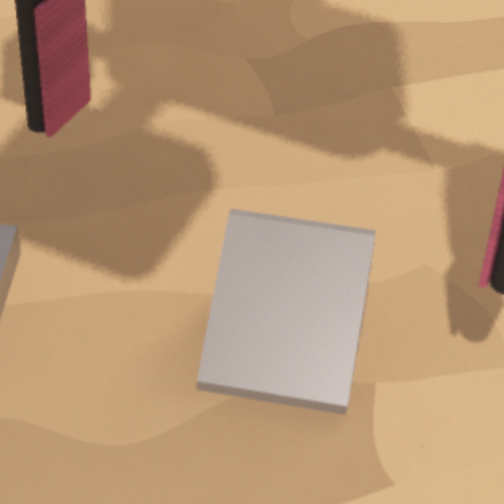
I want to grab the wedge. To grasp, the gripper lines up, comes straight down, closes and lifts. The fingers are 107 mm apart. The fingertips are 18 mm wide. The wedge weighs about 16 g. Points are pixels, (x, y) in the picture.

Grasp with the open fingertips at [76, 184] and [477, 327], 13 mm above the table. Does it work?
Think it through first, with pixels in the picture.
Way in: clear.
The fingers overlap it by 12 mm from their tips.
Width at the pads: 37 mm
Once gripped, the pads press on it about 10° from head-on.
Weight: about 16 g
Center of mass: [289, 307], 10 mm horizontally from the middle of where it's gripped
The pads can hold that.
Answer: Yes.
